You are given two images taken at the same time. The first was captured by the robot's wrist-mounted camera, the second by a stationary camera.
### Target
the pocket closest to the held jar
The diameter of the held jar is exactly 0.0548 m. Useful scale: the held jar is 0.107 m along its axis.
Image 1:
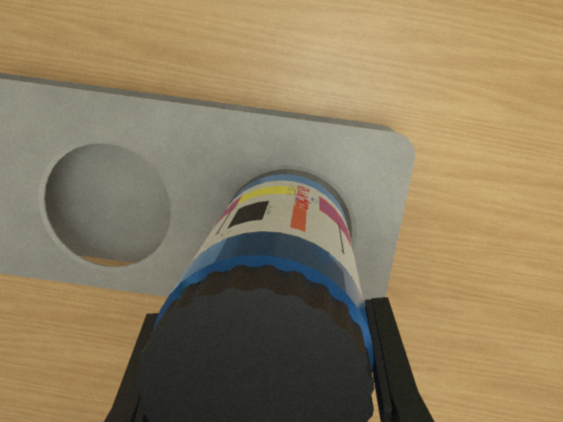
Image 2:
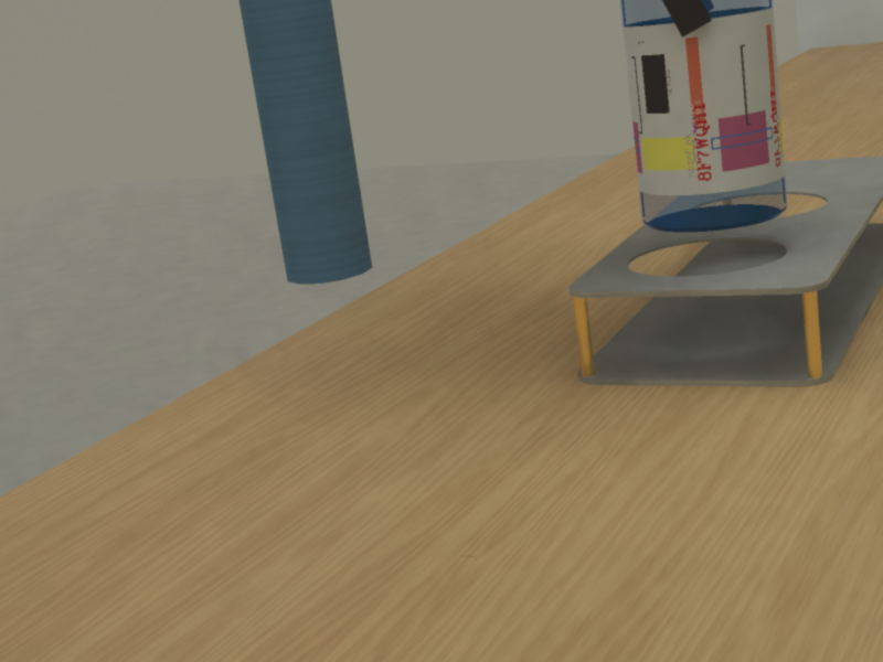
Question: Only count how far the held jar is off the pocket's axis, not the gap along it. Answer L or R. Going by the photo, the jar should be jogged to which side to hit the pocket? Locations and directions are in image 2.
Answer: L

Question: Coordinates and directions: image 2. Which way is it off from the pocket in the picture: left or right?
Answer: Right
